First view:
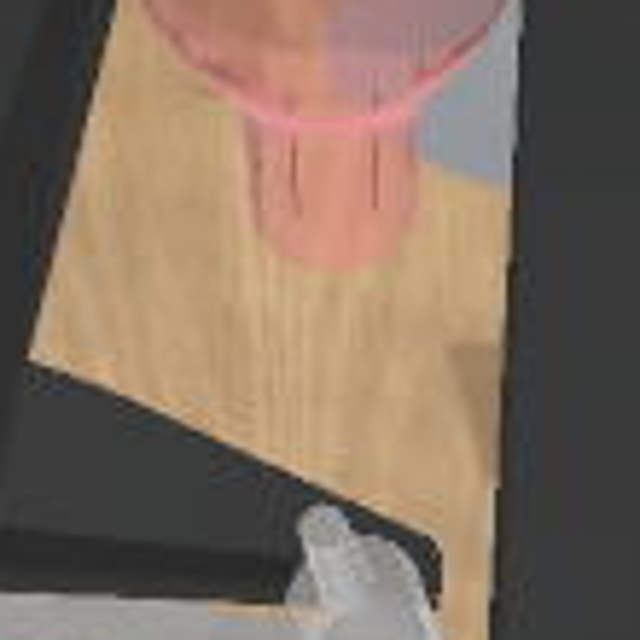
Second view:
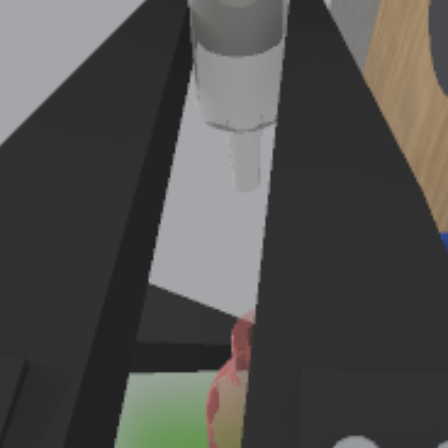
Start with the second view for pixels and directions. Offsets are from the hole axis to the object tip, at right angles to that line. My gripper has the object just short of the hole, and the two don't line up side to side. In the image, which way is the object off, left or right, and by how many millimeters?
Left, 3.2 mm

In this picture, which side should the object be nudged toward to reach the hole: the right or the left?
It should be nudged toward the right.

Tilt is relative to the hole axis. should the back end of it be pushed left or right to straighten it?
right

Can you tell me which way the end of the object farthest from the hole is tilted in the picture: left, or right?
Left

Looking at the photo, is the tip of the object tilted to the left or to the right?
To the right.

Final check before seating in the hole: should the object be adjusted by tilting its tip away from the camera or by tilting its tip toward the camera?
It should be adjusted by tilting its tip 11° away from the camera.

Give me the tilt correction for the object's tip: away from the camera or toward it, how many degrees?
Away from the camera, 11°

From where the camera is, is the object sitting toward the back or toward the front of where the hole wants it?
front
